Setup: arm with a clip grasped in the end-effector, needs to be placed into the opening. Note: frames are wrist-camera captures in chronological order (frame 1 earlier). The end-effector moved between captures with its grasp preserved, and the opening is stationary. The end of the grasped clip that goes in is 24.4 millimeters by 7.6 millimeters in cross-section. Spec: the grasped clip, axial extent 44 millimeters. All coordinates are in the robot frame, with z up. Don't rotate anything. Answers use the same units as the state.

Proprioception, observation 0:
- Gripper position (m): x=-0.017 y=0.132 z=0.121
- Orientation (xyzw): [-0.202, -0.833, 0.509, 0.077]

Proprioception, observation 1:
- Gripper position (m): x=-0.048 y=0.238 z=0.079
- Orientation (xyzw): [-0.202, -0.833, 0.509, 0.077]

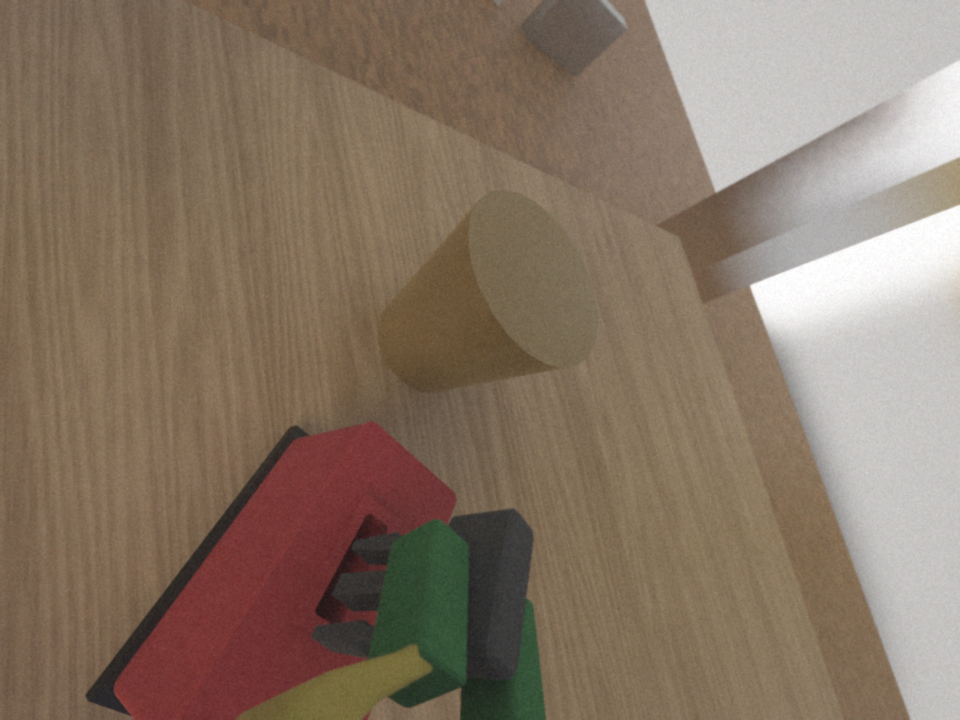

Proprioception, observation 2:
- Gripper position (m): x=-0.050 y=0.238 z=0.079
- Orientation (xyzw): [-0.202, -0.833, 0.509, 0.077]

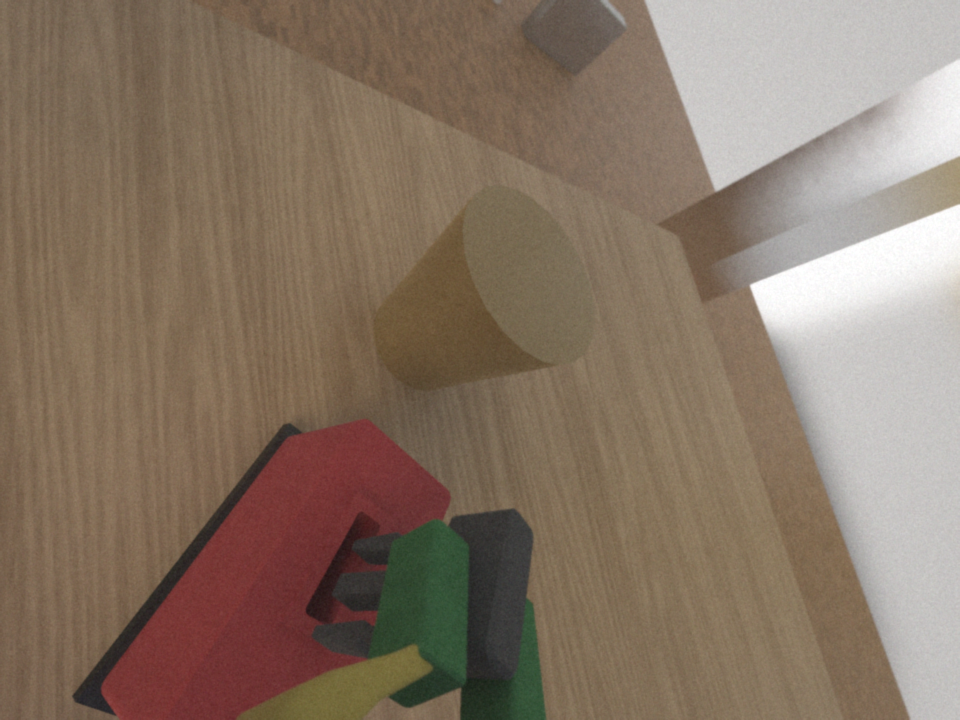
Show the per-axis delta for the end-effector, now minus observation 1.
x=-0.002 y=0.000 z=0.000
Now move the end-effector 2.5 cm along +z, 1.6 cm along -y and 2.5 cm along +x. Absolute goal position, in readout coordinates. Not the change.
x=-0.025 y=0.222 z=0.104
